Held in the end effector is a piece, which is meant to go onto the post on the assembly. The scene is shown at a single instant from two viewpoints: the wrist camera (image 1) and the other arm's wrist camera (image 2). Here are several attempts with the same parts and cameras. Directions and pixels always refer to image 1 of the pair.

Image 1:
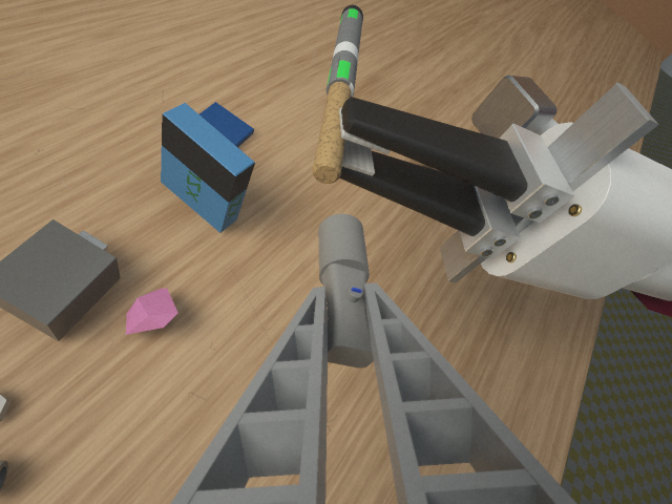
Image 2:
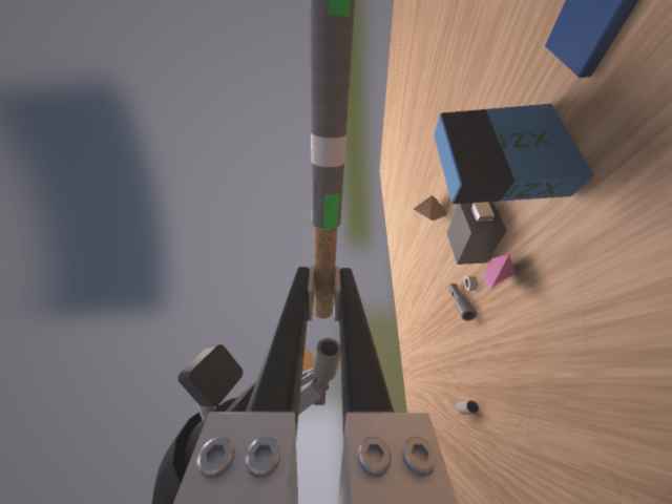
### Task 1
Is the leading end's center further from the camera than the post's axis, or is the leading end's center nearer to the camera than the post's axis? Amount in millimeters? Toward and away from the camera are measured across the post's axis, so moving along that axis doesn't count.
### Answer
6.2 mm further

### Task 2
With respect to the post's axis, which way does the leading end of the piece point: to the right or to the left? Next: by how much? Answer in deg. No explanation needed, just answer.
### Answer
7° left
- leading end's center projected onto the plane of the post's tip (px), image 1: (345, 191)

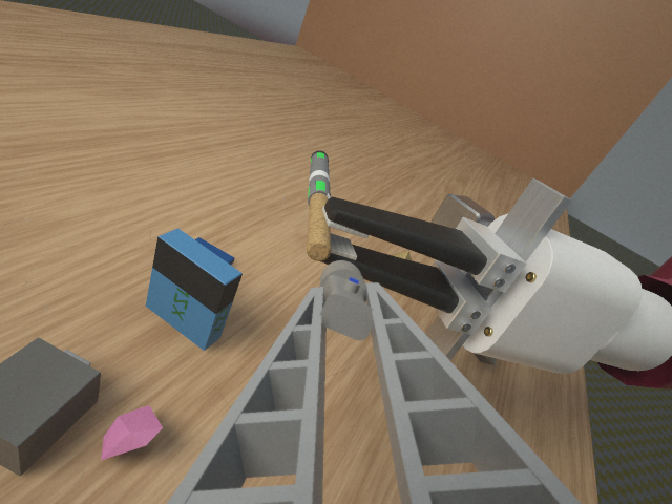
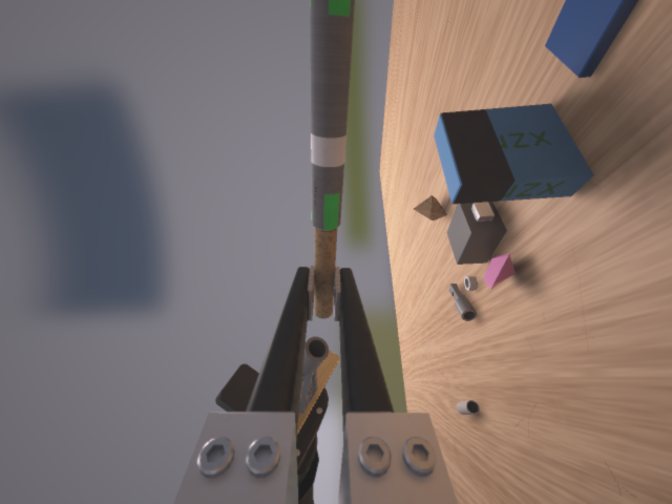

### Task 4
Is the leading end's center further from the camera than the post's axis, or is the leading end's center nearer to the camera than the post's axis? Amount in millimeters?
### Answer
0.4 mm further

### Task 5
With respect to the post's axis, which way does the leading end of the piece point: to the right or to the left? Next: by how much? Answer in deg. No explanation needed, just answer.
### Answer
0°
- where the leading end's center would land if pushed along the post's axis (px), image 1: (338, 251)

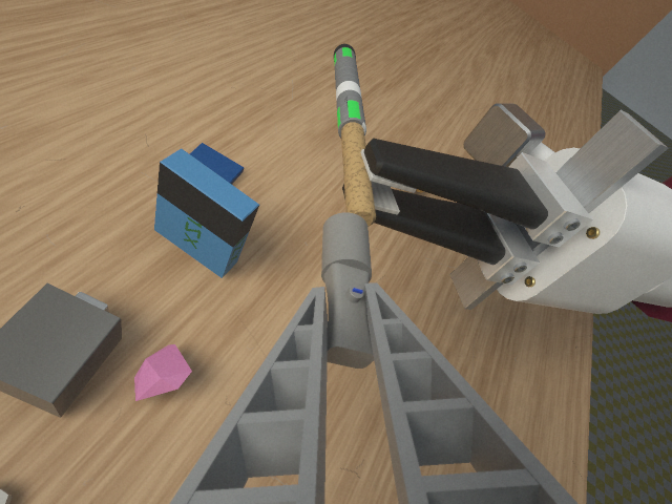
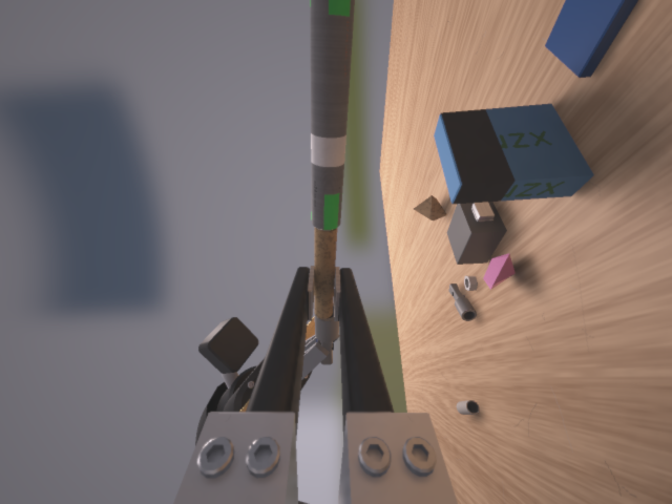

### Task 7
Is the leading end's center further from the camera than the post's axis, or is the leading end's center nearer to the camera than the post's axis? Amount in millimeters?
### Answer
0.9 mm nearer

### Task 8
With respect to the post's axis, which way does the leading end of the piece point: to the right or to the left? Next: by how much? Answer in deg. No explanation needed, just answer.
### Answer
1° right
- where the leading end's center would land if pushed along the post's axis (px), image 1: (344, 219)

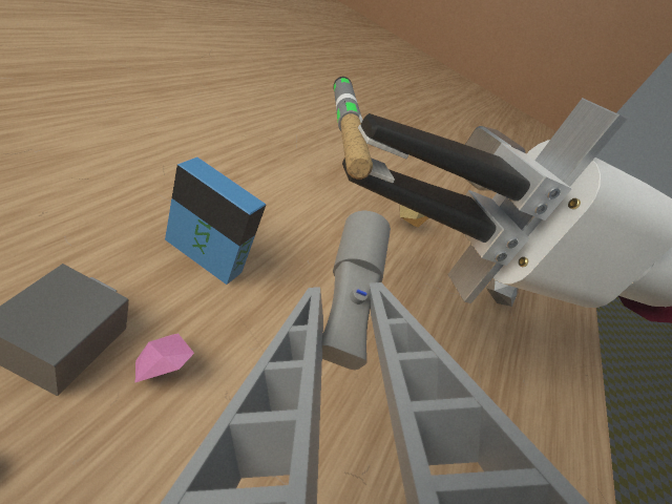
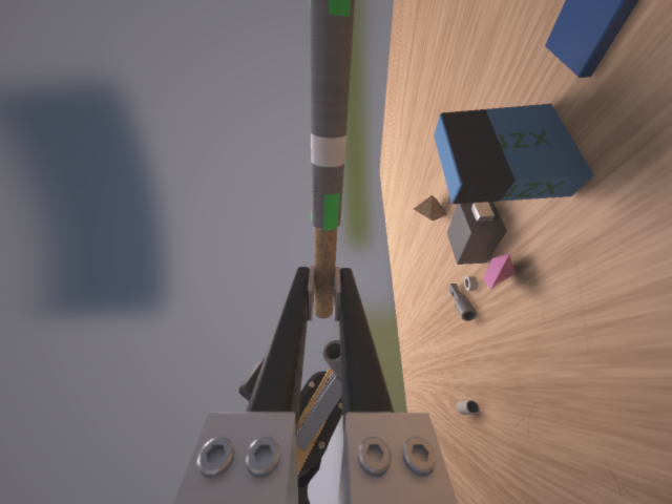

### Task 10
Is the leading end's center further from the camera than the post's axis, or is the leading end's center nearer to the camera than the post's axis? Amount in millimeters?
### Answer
7.3 mm further

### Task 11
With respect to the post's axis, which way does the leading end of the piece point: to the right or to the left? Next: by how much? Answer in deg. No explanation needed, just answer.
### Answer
16° right
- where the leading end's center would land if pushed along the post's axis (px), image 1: (360, 187)

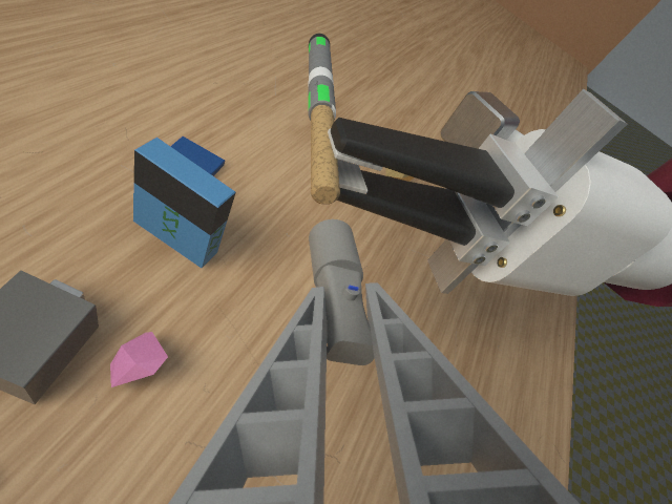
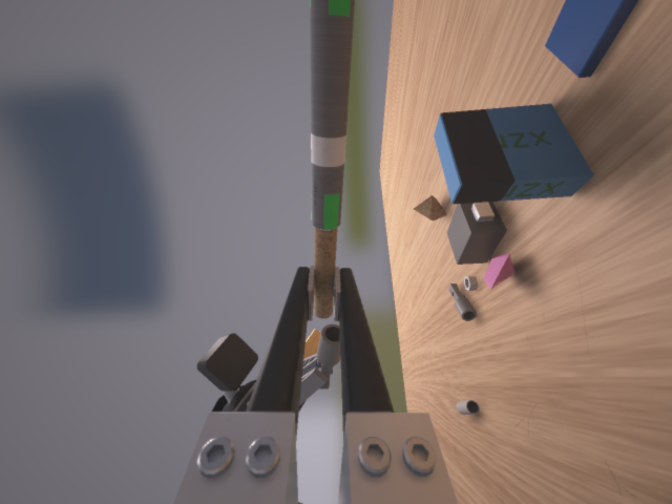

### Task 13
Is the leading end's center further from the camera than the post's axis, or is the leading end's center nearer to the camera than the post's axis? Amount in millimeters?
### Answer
7.1 mm further

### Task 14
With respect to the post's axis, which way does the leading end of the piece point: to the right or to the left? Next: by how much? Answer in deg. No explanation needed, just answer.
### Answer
5° left
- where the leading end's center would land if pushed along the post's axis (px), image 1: (329, 211)
